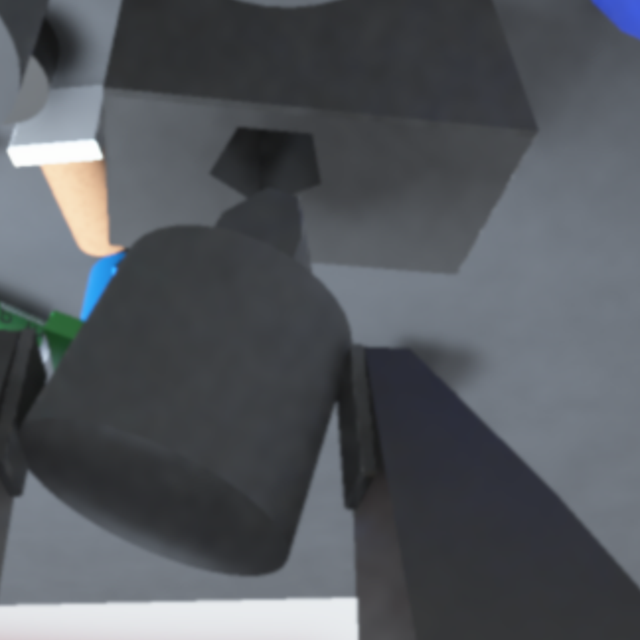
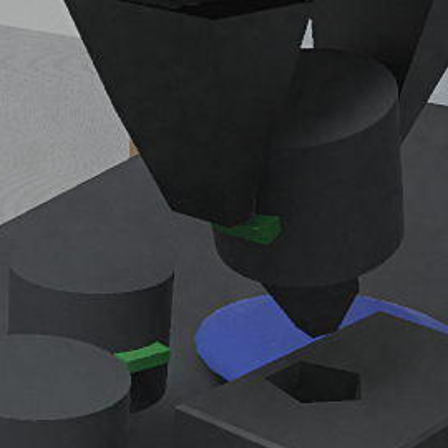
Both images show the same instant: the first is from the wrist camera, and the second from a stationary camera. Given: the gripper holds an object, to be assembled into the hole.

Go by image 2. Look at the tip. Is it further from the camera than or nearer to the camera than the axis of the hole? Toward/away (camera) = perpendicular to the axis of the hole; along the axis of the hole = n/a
further
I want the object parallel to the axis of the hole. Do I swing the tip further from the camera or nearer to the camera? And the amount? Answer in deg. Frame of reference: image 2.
16 degrees nearer
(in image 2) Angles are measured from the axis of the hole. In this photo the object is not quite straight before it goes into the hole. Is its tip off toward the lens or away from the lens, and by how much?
Away from the lens, 16°
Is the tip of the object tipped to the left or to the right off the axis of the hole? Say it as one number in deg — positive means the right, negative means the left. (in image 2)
10
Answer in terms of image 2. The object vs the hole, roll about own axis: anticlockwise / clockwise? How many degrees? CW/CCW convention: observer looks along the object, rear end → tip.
3 degrees anticlockwise
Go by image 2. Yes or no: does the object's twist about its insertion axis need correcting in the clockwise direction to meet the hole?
Yes
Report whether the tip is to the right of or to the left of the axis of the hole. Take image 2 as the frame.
left
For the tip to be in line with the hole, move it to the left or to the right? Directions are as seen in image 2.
right
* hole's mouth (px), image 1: [267, 166]
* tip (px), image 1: [280, 206]
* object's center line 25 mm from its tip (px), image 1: [234, 310]
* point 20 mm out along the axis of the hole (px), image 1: [268, 244]
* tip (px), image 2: [318, 325]
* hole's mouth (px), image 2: [317, 382]
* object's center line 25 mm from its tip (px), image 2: [308, 234]
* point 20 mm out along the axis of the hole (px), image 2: [326, 302]
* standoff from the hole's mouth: 13.0 mm
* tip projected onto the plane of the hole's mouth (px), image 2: [312, 376]
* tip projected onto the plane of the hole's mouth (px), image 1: [279, 157]
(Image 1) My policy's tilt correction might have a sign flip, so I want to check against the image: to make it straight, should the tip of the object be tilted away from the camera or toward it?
The tip should be tilted toward the camera.
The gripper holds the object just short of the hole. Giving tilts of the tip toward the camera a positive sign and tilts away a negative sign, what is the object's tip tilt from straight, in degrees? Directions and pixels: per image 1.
-3°
